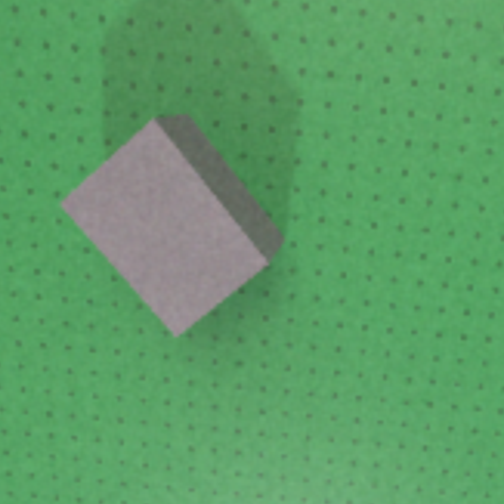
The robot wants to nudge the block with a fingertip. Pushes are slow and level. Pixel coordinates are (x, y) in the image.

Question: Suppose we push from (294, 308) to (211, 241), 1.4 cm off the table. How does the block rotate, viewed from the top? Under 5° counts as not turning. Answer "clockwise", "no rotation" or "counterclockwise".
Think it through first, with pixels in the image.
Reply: In the image, it goes mostly left.
The center of mass is at (182, 222). Projected to the push's height, it's at (186, 220).
The push's line passes through the center of mass.
Pushing left, through the center of mass, slides it with almost no turn.
Answer: no rotation
